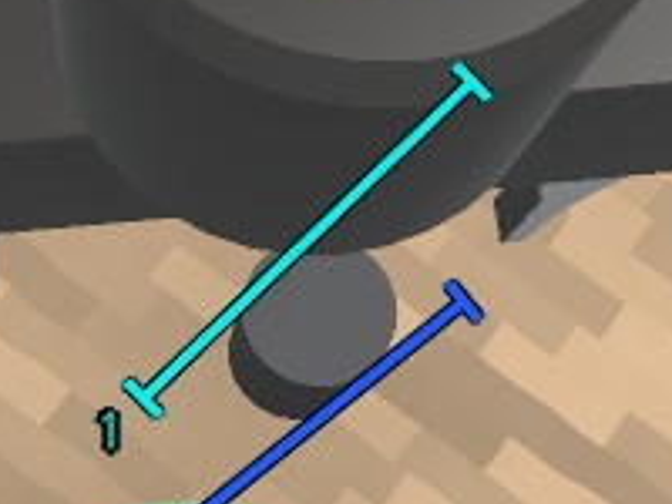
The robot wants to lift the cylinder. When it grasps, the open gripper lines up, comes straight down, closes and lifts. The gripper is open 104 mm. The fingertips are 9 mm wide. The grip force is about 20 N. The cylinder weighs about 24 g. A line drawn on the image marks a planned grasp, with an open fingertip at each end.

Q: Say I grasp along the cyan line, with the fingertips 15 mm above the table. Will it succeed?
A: No
